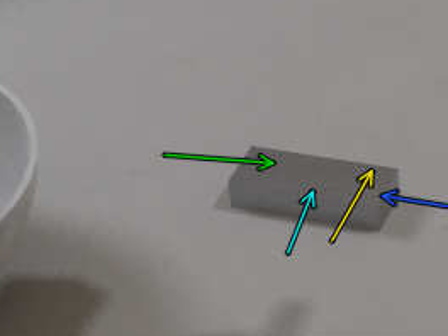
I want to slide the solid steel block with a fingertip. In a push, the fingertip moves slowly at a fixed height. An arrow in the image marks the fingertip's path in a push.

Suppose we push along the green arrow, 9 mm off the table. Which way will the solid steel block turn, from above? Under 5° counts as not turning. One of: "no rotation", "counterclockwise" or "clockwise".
clockwise

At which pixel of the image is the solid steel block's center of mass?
(314, 188)

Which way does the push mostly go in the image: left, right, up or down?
right
